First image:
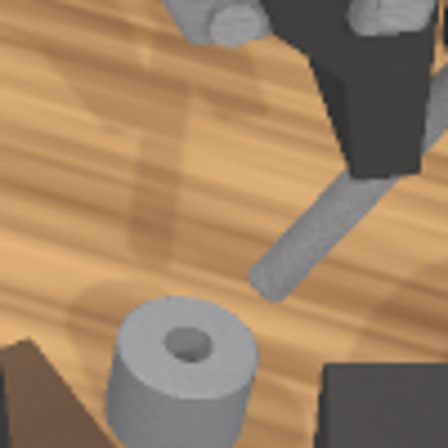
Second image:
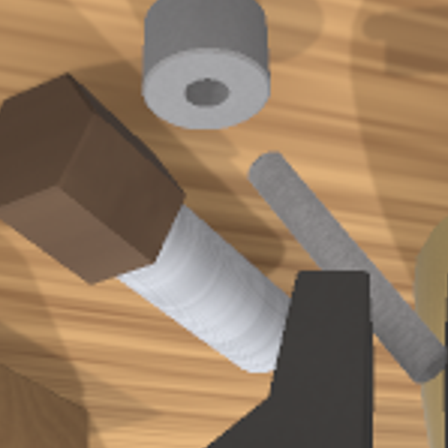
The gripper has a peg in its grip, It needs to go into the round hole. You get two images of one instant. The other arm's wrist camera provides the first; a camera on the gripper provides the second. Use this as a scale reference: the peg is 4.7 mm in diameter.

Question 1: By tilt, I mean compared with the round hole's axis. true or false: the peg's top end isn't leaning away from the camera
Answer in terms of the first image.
false
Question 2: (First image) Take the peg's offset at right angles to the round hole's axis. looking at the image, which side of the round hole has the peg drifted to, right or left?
right
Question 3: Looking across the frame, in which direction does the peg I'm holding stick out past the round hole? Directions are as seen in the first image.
To the right.
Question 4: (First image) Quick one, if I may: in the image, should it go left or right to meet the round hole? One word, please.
left
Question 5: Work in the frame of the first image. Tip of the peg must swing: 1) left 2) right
2
